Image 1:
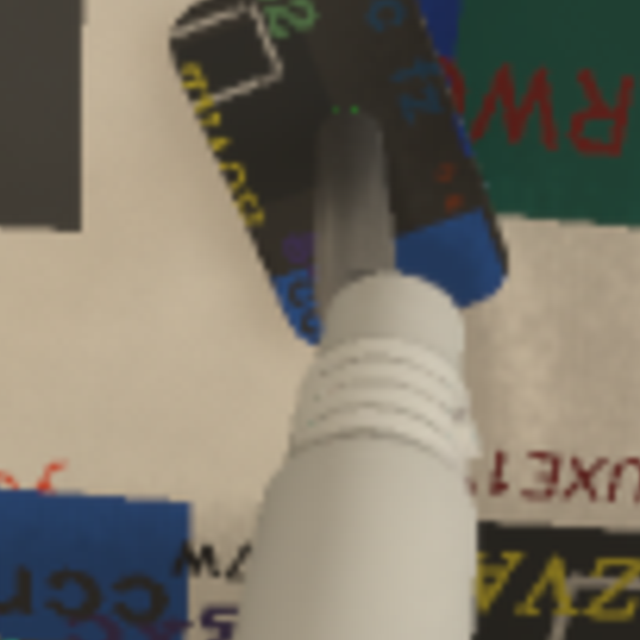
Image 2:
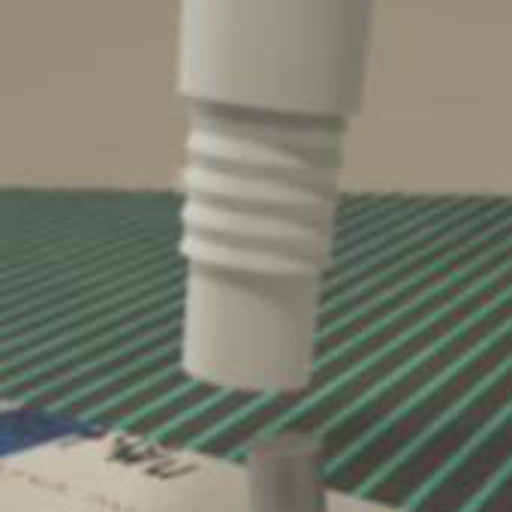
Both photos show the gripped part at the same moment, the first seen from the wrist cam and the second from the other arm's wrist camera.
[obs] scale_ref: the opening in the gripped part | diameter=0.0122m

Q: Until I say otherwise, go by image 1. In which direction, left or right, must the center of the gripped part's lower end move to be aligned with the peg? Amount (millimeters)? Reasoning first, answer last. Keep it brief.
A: Leading end at [393, 330], peg at [358, 307]
Gap along the axis ≈ 10.4 mm
Pushed straight on, it lands at [390, 294]
Its miss has a component of 32.7 px right
Scale that way ≈ 7.22 px/mm
Offset = 32.7 / 7.22 = 4.5 mm
So: left, 4.5 mm

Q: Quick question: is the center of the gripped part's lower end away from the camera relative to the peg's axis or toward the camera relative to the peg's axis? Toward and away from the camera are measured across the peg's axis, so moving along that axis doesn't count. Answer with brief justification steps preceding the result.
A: Image 1: leading end at [393, 330], peg at [358, 307]
Image 2: leading end at [246, 373], peg at [283, 444]
Let g be the gap along the axis, d the offset away from image 1's camera, and s the offset to the right in image 1
s ≈ 4.5 mm
In image 1 it looks 3.2 mm out along the axis: 0.46 g + 0.89 d - 0.02 s = 3.2
In image 2 it looks 10.4 mm out along the axis: 0.95 g + 0.24 d + 0.19 s = 10.4
Solving: g = 10.5 mm, d = -1.7 mm
So: toward

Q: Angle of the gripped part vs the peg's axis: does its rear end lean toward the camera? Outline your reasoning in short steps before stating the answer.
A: If it were straight, the gripped part would be seen about 29° from end-on
It's seen about 36° from end-on
Its rear end leans 36 - 29 = 7° away from the camera, so its leading end points toward the camera
So: no

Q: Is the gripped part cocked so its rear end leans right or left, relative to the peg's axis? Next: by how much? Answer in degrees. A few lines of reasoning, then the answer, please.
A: Leading end at [393, 330]
50 mm back along its center line: [357, 606]
If it were straight, that would be at [415, 563]
The difference has a component of 60.3 px left
At about 9.61 px/mm, that's 60.3 / 9.61 = 6.3 mm
Its rear end leans asin(6.3 / 50) = 7° that way, so its leading end points right
So: left, 7°
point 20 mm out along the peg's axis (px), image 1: [362, 381]
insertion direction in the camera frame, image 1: [0.00, -0.53, 0.85]
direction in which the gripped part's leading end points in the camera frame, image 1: [0.12, -0.63, 0.77]
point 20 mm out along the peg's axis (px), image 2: [273, 307]
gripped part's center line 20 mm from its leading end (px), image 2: [258, 231]
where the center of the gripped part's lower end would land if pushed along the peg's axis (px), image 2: [252, 443]
